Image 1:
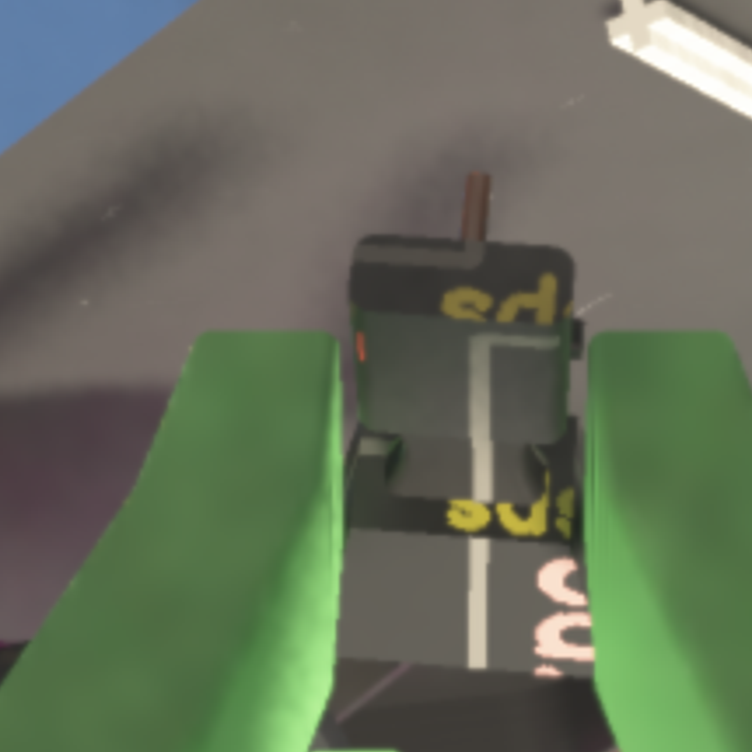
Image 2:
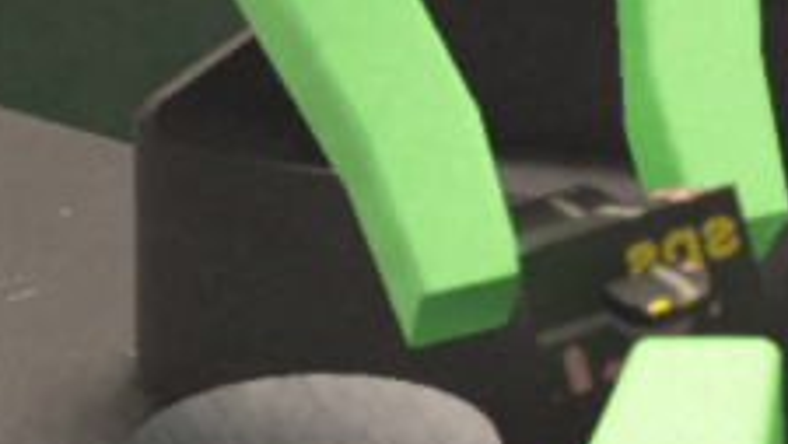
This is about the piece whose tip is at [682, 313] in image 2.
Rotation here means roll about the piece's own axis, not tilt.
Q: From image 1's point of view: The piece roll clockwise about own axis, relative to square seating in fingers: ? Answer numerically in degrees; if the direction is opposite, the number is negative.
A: 5
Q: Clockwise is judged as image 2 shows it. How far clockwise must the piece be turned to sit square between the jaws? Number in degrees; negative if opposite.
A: 5
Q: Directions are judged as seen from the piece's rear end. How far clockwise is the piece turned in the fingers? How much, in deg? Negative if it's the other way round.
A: 5
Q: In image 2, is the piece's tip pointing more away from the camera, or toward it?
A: toward
